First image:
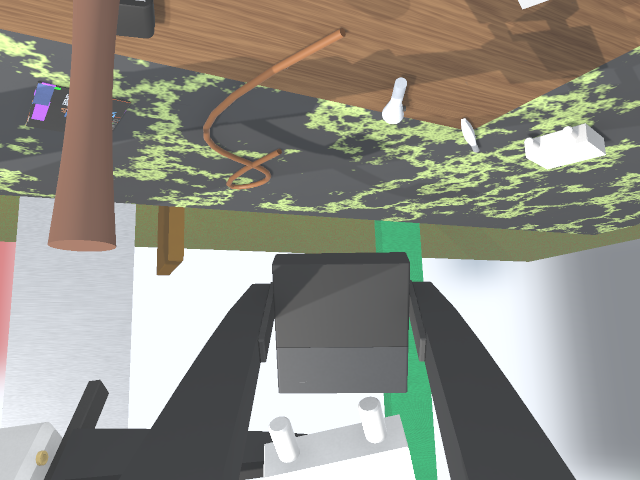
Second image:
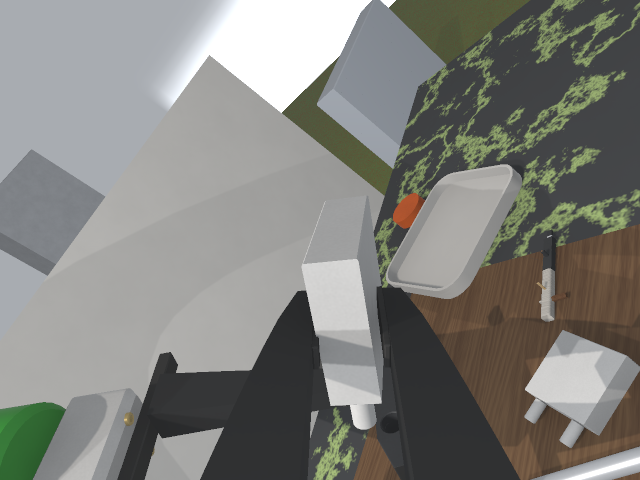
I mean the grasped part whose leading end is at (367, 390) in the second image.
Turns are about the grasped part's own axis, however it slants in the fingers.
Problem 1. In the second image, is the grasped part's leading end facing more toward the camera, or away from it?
away
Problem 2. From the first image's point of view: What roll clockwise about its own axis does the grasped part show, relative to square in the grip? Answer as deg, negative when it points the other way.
-6
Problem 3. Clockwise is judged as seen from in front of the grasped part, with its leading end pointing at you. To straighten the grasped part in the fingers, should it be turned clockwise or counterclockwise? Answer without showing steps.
clockwise
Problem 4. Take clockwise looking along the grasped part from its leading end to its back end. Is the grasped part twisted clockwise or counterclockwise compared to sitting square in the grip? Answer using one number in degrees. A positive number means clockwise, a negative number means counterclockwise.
-6
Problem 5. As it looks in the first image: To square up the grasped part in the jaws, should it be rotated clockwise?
yes
